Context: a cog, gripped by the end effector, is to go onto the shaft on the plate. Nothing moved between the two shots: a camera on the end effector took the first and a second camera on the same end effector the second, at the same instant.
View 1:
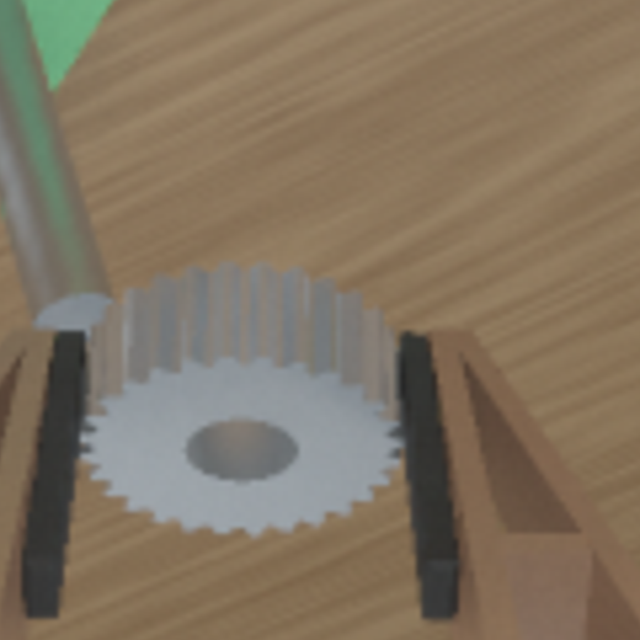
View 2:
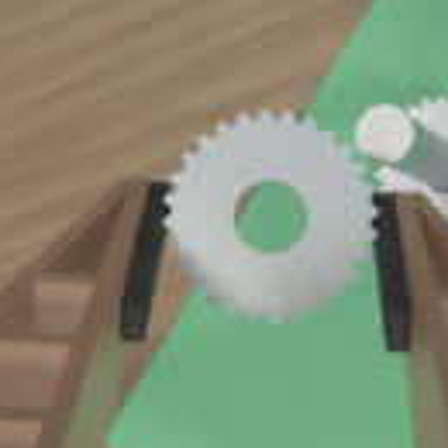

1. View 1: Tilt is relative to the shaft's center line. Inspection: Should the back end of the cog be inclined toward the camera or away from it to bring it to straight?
The back end should be inclined 3.1° away from the camera.

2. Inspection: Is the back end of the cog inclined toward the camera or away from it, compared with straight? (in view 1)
The back end is inclined 3.1° toward the camera.

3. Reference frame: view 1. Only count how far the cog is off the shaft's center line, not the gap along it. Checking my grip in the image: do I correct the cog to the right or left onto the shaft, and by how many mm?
Left, 10 mm

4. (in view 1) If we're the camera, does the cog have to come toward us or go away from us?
away from us

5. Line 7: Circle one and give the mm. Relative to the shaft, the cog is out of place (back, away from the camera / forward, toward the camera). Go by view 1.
Forward, toward the camera, 9 mm

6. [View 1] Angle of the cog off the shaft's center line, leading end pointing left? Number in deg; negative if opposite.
-15.6
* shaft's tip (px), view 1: [76, 322]
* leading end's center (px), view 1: [241, 358]
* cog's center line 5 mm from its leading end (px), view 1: [241, 419]
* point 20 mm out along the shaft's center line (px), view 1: [141, 544]
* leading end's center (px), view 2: [270, 218]
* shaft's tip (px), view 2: [384, 133]
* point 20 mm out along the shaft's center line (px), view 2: [345, 112]
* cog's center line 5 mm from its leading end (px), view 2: [270, 217]
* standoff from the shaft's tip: 14 mm
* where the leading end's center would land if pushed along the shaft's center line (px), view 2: [303, 224]
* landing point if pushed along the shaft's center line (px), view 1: [190, 207]
